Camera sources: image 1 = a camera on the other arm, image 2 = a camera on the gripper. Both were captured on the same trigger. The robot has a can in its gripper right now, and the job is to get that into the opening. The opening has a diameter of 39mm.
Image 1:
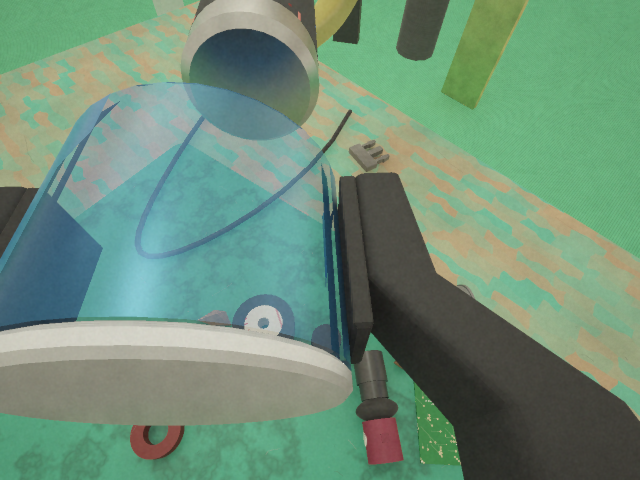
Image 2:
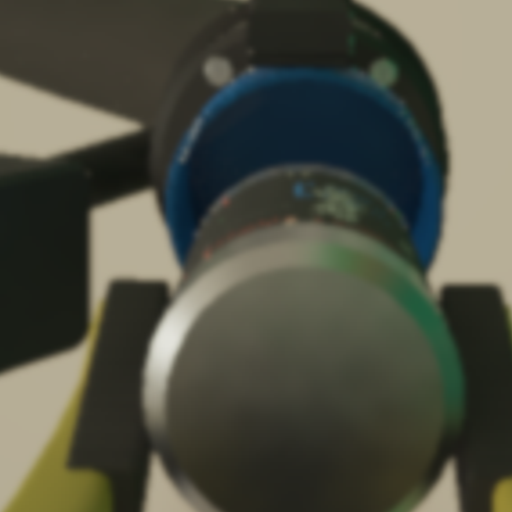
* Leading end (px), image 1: (251, 91)
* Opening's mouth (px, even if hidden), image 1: (214, 196)
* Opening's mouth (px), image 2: (305, 209)
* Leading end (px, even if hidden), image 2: (303, 274)
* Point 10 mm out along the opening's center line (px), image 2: (304, 219)
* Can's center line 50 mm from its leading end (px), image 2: (303, 366)
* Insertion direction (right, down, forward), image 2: [0.02, -0.05, 1.00]
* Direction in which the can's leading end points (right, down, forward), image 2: [0.02, -0.05, 1.00]
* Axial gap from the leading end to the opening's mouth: 30 mm
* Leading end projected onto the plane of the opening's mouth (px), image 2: (304, 237)
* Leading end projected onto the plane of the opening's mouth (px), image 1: (239, 195)
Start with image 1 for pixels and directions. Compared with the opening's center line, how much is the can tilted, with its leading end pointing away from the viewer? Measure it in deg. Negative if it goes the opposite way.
0
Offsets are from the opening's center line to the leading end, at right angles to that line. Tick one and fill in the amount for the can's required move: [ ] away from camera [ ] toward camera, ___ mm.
Away from camera, 1 mm
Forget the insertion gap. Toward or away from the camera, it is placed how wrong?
Too much toward the camera
